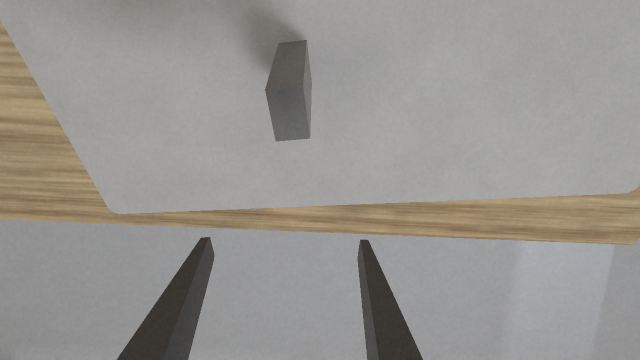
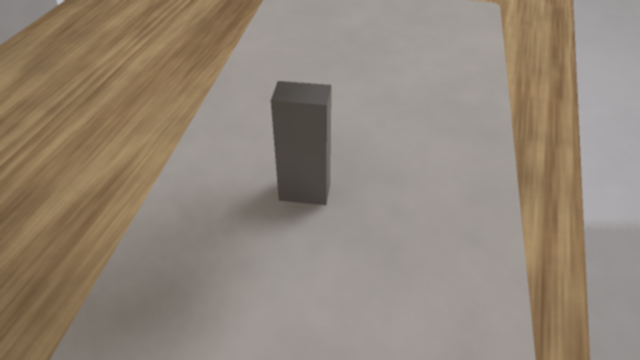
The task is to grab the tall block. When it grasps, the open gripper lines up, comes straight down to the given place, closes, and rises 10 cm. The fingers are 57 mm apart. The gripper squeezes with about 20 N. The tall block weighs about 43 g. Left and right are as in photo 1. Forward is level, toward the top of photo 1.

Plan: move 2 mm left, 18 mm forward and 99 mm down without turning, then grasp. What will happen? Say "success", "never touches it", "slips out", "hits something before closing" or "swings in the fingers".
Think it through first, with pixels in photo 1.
Open fingertips: [242, 95] and [341, 97]
Their height above the table: 56 mm
Way in: clear.
The fingers overlap it by 21 mm from their tips.
Width at the pads: 21 mm
Once gripped, the pads press on it head-on.
Weight: about 43 g
Center of mass: [292, 85], 1 mm horizontally from the middle of where it's gripped
The pads can hold that.
Answer: success
